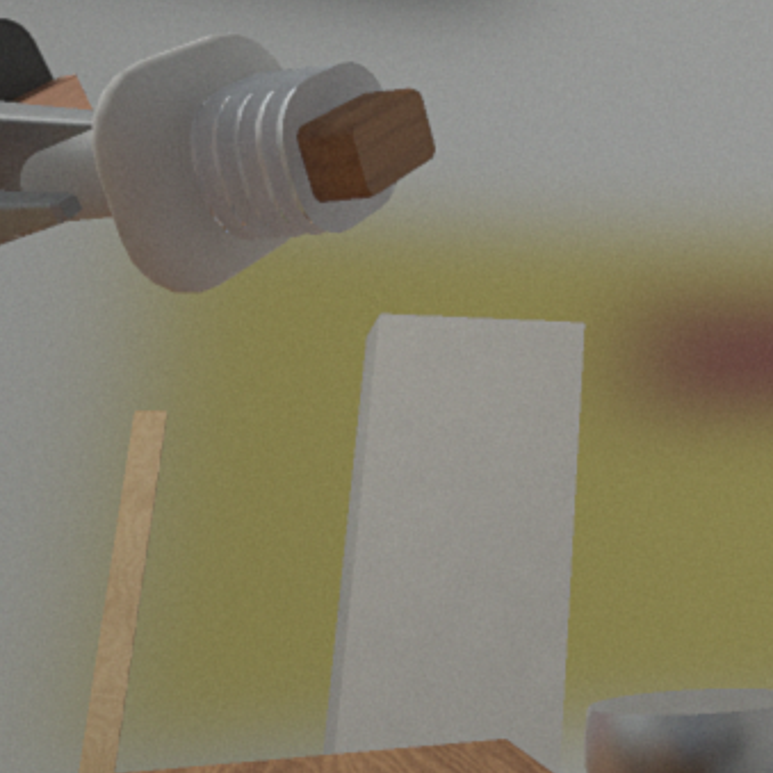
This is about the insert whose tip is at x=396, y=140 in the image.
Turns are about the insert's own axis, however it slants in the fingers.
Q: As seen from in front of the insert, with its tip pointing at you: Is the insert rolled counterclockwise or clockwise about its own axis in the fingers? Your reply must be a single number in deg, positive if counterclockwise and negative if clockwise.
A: -7
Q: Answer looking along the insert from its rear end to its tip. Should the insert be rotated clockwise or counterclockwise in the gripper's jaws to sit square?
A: clockwise
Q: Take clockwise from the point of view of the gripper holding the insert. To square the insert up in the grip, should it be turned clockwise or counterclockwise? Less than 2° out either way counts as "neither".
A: clockwise
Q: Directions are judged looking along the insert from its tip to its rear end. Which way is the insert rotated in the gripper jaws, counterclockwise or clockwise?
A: clockwise
